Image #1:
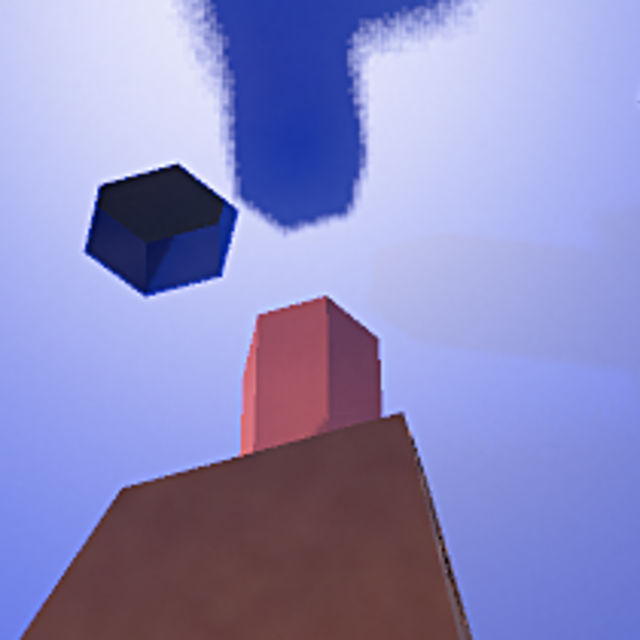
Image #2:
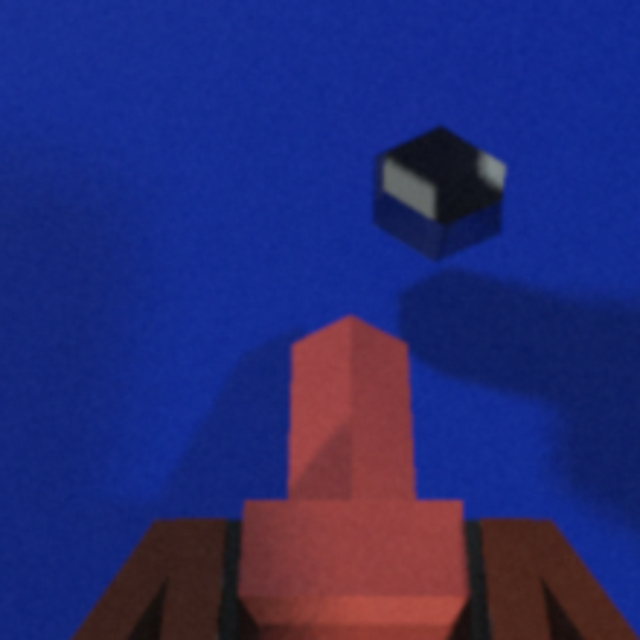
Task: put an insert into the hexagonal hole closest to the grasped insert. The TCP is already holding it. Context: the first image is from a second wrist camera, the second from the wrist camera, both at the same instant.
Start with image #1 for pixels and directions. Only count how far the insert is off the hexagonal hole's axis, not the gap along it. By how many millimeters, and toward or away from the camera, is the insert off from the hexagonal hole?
1.9 mm away from the camera.
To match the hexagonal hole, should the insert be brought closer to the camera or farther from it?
Closer
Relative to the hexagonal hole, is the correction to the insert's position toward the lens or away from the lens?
Toward the lens
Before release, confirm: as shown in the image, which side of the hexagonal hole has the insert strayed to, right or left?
Right
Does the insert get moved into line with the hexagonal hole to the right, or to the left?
left
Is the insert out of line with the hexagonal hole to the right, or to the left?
right
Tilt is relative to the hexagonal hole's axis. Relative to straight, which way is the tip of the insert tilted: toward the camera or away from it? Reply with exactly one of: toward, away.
away
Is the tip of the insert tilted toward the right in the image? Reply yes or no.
yes
